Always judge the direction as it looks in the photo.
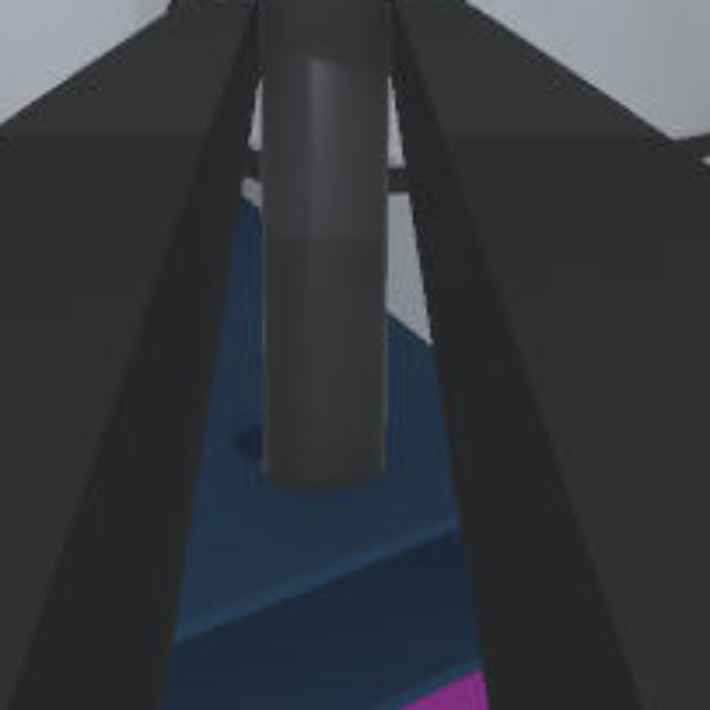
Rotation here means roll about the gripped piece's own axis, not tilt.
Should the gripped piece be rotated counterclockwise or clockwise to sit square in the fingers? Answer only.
Clockwise
